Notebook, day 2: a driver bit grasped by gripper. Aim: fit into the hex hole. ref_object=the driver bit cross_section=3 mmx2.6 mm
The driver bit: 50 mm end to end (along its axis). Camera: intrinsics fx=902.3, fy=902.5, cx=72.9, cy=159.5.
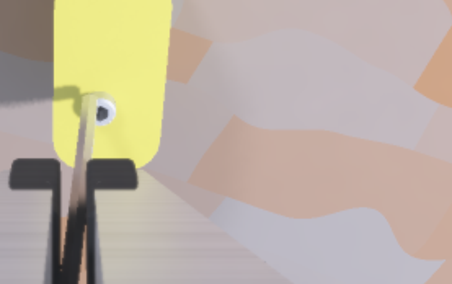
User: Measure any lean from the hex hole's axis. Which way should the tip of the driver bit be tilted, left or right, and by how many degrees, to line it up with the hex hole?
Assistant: Left, 5 degrees
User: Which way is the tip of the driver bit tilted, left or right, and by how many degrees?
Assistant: Right, 5 degrees
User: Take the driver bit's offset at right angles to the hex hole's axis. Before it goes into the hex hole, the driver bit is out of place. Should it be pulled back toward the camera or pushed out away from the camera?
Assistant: Pushed out
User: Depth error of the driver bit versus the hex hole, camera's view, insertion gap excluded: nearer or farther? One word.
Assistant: nearer
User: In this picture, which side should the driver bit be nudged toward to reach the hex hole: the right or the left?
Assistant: It should be nudged toward the right.
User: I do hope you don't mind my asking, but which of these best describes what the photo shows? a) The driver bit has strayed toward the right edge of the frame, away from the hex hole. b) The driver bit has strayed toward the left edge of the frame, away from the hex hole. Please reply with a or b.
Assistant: b
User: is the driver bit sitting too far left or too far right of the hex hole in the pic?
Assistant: too far left
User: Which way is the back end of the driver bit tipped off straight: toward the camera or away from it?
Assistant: The back end is tipped away from the camera.
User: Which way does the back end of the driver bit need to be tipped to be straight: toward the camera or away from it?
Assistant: The back end needs to be tipped toward the camera.
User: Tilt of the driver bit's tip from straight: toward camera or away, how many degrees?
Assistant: Toward, 3°
